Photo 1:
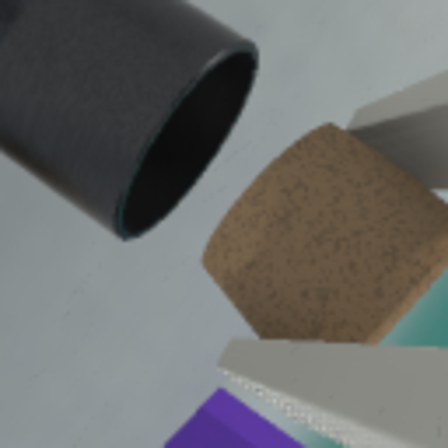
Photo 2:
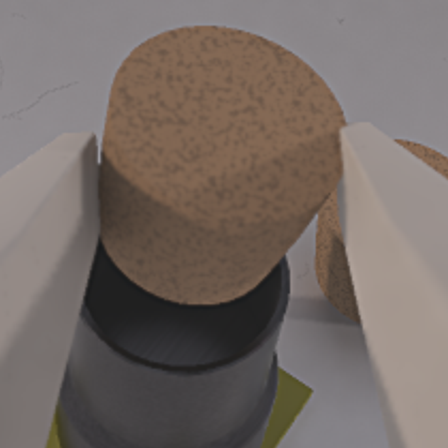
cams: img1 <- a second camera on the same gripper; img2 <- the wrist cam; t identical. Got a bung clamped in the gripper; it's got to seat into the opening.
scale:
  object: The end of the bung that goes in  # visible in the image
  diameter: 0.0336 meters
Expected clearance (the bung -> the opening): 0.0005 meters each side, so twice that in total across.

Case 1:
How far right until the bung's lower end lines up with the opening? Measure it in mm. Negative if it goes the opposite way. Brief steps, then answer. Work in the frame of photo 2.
Leading end at (189, 220), opening at (181, 271)
Gap along the axis ≈ 15.5 mm
Pushed straight in, it lands at (181, 273)
Its miss has a component of 0.4 px right
Scale that way ≈ 5.88 px/mm
Offset = 0.4 / 5.88 = 0.1 mm
Final answer: -0.1
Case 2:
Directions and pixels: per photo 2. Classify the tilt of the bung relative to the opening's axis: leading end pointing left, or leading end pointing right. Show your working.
Leading end at (189, 220)
20 mm back along its center line: (220, 144)
If it were straight, that would be at (200, 142)
The difference has a component of 20.4 px right
At about 6.78 px/mm, that's 20.4 / 6.78 = 3.0 mm
Its rear end leans asin(3.0 / 20) = 9° that way, so its leading end points left
Final answer: left
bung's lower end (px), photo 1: (271, 197)
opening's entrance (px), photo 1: (190, 143)
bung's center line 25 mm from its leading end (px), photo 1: (390, 307)
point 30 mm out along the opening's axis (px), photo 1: (348, 251)
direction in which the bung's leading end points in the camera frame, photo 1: [-0.72, -0.67, 0.18]
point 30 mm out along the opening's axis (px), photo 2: (197, 163)
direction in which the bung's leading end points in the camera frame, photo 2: [-0.27, 0.68, 0.69]
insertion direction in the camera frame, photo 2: [-0.12, 0.70, 0.71]
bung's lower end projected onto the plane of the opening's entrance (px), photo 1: (190, 142)
